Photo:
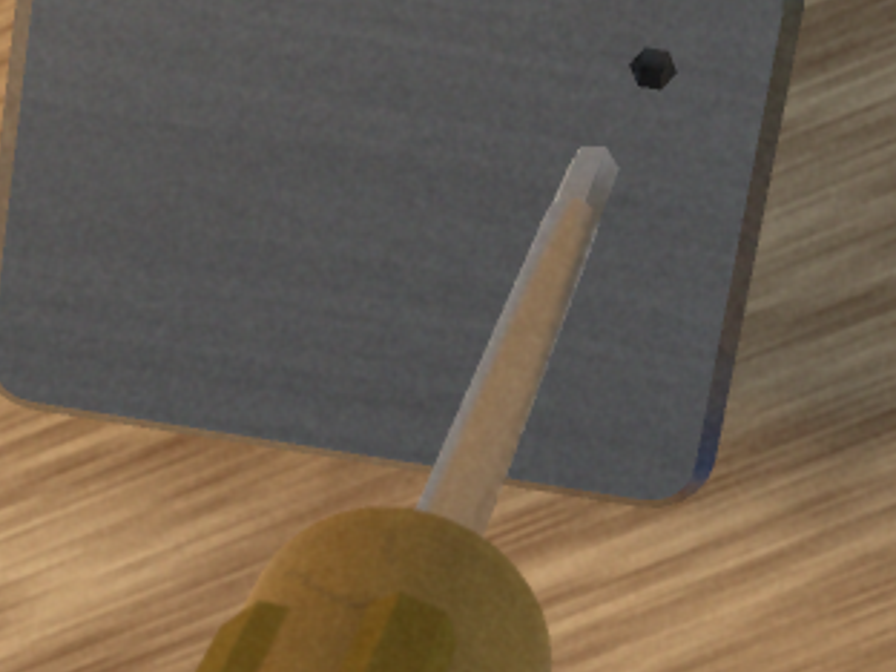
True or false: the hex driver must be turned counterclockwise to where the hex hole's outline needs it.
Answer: False
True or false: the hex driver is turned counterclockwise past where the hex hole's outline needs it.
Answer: True
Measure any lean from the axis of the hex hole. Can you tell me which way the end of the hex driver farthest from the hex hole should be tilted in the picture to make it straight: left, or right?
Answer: Right
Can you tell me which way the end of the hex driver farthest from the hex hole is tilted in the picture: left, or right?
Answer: Left
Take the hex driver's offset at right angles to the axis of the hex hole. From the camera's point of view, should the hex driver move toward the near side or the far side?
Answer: Toward the near side.
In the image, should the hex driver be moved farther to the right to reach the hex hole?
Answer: Yes
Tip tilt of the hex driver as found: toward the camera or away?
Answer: As found, the tip is tilted 1.7° away from the camera.
